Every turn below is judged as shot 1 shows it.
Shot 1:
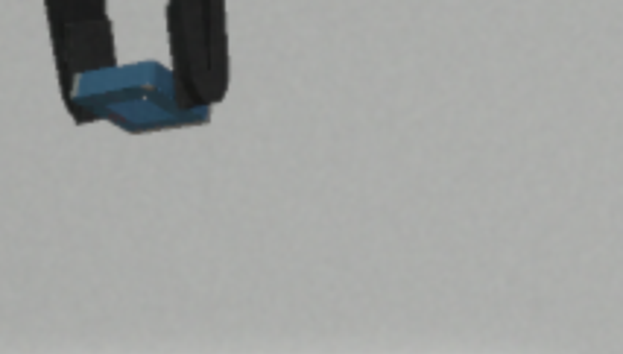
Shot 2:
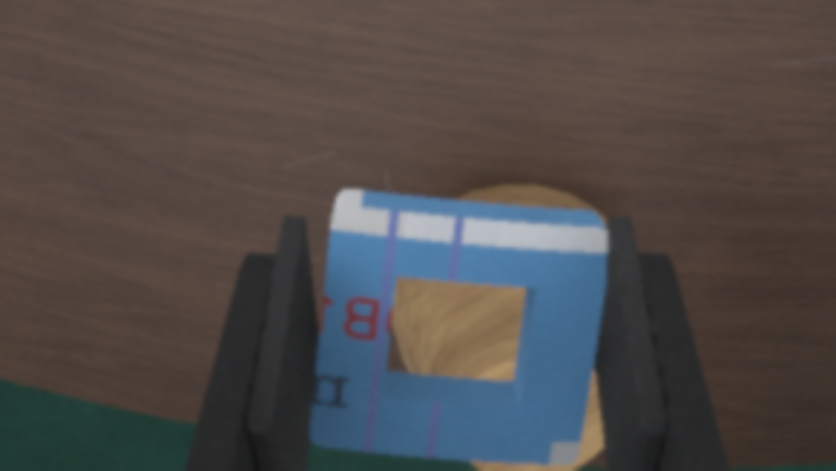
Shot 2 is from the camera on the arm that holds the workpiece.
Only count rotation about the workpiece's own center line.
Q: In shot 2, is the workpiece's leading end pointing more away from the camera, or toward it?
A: away
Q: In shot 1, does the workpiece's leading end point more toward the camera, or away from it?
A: toward
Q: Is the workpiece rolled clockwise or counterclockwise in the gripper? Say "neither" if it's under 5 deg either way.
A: counterclockwise
